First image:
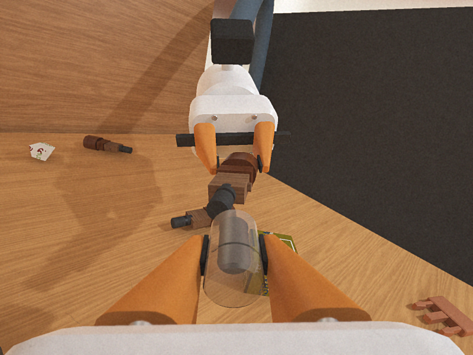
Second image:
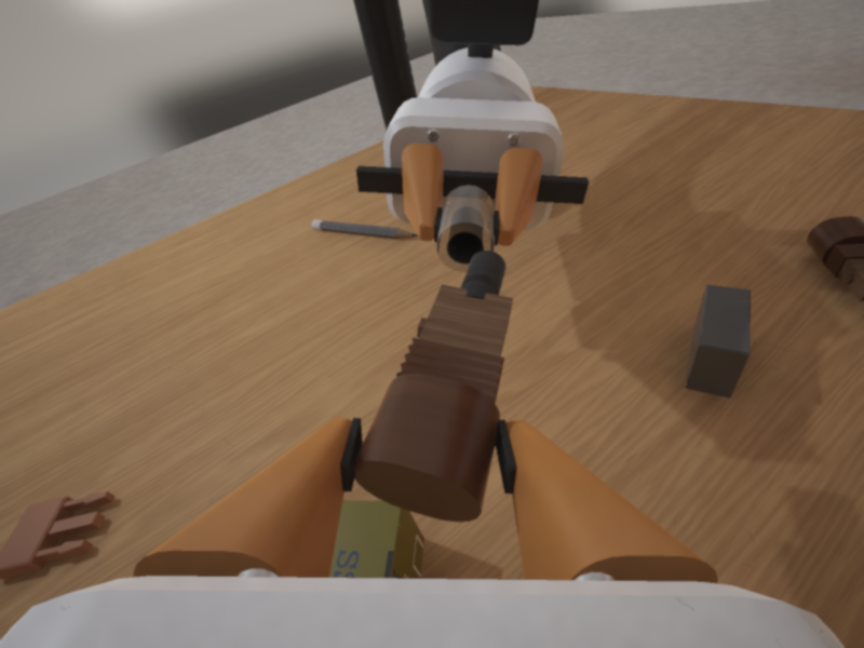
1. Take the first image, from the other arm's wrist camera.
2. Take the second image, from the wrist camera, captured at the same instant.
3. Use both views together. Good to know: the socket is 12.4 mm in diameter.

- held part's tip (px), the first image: (217,210)
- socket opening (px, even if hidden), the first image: (233,228)
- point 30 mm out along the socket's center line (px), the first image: (233,196)
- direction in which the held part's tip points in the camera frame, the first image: [-0.17, 0.34, -0.93]
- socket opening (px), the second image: (465,248)
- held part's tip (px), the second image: (488,264)
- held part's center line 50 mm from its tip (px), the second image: (449,385)
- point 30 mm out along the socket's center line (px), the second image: (461,301)
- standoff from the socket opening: 12.0 mm
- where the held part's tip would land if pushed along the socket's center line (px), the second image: (488,245)
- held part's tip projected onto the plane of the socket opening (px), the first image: (215,225)

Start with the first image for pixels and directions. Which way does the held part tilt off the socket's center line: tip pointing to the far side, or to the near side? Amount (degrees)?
near side, 4°

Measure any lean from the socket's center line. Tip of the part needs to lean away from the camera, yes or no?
Yes

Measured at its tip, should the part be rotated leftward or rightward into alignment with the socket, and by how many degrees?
Rightward, 11°

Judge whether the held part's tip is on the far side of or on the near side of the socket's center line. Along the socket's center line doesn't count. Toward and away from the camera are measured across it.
near side

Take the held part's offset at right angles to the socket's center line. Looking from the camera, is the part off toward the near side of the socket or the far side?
Near side
